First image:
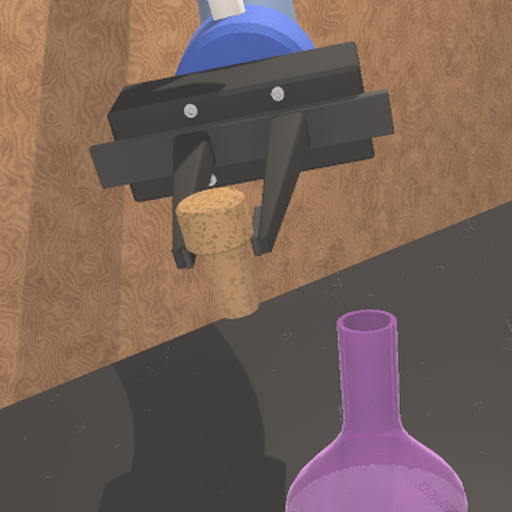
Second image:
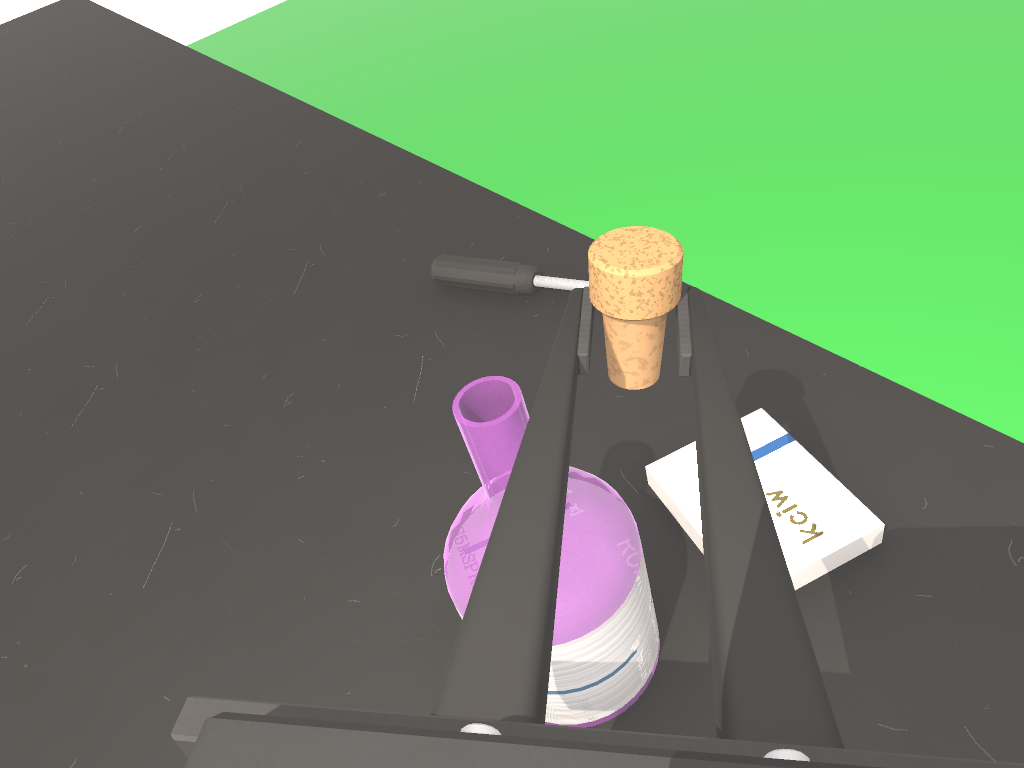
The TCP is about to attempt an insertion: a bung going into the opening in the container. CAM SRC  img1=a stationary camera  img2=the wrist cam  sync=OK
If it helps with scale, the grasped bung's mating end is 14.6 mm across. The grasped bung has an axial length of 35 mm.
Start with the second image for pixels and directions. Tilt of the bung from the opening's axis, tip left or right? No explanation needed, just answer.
Left
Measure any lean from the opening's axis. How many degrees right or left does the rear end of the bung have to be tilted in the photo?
8° left.
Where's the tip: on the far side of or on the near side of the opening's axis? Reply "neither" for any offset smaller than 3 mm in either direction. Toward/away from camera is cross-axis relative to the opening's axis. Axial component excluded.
Near side
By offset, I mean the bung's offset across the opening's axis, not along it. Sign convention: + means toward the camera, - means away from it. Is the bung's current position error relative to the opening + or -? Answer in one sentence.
The error is +.
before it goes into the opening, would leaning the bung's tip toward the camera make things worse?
yes
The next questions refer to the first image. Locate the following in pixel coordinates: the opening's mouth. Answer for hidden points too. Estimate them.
(366, 321)
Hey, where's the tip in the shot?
(239, 308)
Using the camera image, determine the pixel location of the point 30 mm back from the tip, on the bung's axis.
(213, 217)
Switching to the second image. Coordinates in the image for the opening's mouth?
(486, 400)
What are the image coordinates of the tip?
(633, 373)
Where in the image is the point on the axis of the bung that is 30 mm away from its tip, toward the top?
(635, 268)
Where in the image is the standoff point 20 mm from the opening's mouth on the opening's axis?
(466, 344)
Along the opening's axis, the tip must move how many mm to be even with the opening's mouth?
6 mm
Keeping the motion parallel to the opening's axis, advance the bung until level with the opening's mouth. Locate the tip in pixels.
(636, 391)
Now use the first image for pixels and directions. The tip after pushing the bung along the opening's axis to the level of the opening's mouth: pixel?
(241, 327)
